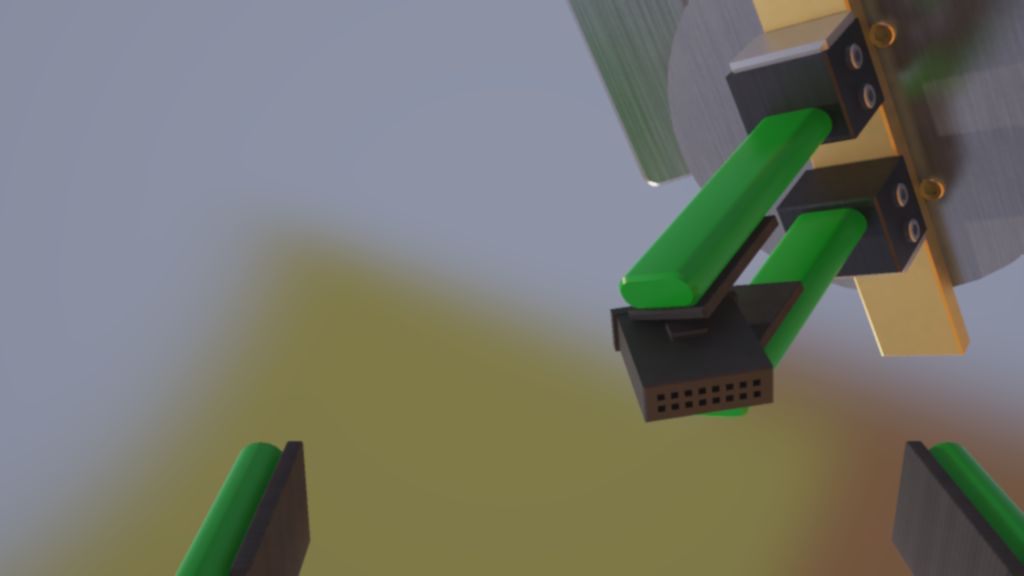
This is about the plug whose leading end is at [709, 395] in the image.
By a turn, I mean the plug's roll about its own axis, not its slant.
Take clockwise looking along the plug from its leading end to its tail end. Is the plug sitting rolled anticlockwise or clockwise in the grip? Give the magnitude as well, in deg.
18° clockwise

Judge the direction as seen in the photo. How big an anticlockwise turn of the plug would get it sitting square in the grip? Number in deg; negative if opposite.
18

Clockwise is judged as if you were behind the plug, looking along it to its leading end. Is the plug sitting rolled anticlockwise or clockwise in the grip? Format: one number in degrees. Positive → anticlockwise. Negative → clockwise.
18
